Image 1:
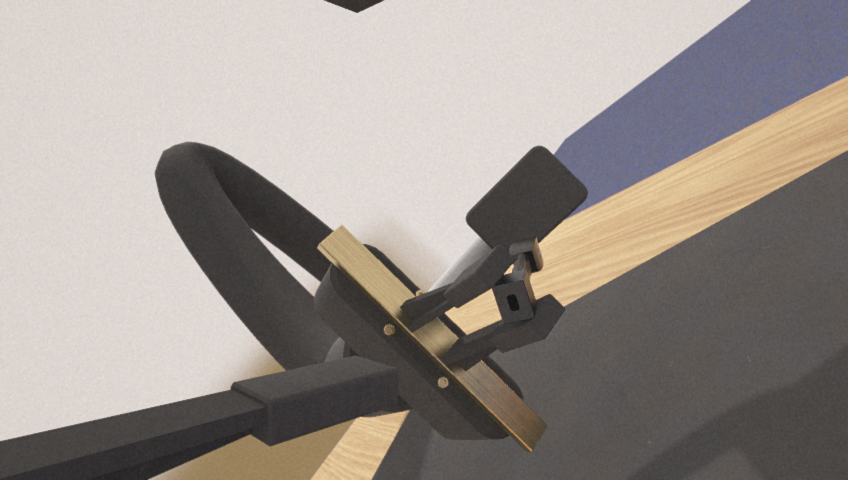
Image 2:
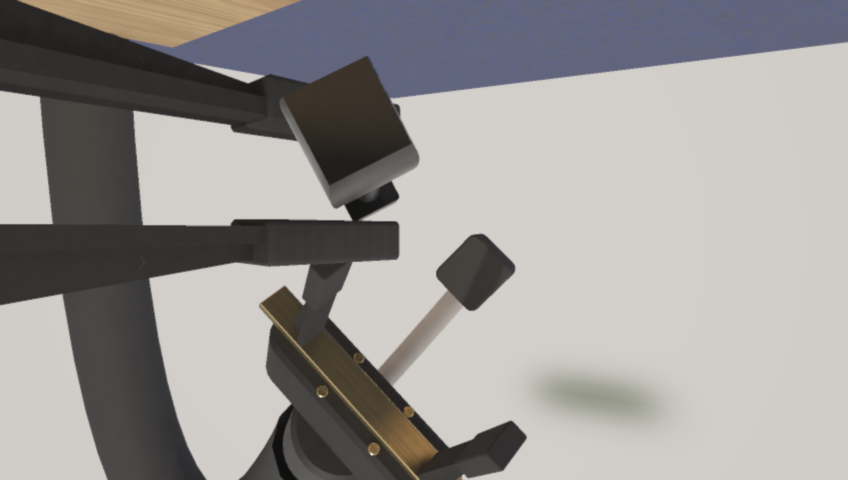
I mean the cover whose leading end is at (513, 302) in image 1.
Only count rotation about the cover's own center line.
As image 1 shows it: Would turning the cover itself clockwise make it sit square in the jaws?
no
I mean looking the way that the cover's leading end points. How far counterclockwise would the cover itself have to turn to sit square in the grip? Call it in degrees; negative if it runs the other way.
-28
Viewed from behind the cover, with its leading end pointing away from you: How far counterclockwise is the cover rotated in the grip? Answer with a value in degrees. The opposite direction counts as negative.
28
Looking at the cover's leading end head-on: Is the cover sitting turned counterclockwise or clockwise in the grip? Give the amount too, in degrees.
clockwise, 28°
